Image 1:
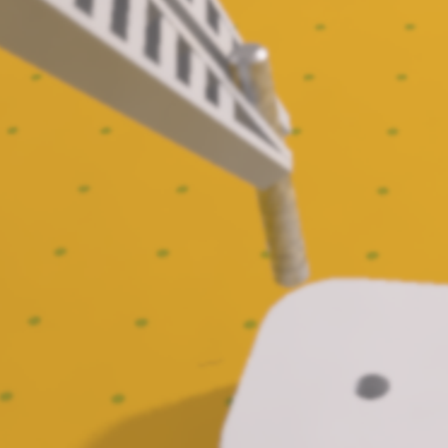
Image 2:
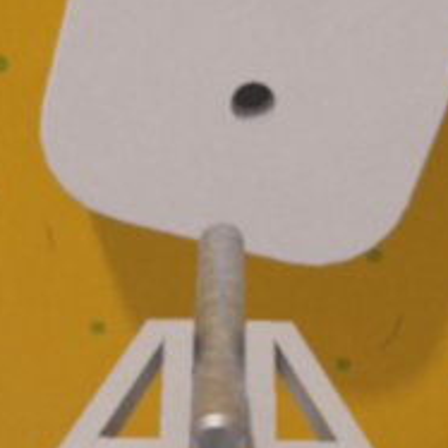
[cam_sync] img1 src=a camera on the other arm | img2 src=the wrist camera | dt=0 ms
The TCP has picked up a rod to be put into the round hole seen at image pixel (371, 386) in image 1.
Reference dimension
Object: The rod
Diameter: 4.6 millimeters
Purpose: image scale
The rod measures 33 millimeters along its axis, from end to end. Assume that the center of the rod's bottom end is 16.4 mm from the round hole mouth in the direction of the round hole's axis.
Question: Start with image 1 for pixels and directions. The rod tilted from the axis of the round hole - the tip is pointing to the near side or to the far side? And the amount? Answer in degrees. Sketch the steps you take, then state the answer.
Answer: If it were straight, the rod would be seen about 51° from end-on
It's seen about 54° from end-on
Its back end leans 54 - 51 = 3° to the far side, so its tip points to the near side
=> near side, 3 degrees

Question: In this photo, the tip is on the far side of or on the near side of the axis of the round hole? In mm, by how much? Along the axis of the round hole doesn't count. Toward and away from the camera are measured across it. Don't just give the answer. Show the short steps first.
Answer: Image 1: tip at (292, 279), round hole at (371, 386)
Image 2: tip at (221, 239), round hole at (253, 103)
Let g be the gap along the axis, d the offset away from image 1's camera, and s the offset to the right in image 1
s ≈ -8.7 mm
In image 1 it looks 14.7 mm out along the axis: 0.73 g + 0.69 d + 0.02 s = 14.7
In image 2 it looks -5.9 mm across the axis (right is positive): -0.98 d + 0.19 s = -5.9
Solving: g = 16.3 mm, d = 4.3 mm
=> far side, 4.3 mm
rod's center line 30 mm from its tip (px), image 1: (251, 75)
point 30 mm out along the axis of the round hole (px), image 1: (353, 208)
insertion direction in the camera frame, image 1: [0.06, 0.71, 0.70]
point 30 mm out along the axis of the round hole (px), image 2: (275, 217)
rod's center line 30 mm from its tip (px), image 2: (218, 416)
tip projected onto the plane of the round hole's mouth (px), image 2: (215, 176)
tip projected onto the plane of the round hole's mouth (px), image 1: (304, 372)

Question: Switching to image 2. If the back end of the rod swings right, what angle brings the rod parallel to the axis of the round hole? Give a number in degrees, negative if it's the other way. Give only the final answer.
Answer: +3

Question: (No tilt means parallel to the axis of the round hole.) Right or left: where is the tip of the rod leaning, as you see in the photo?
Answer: right
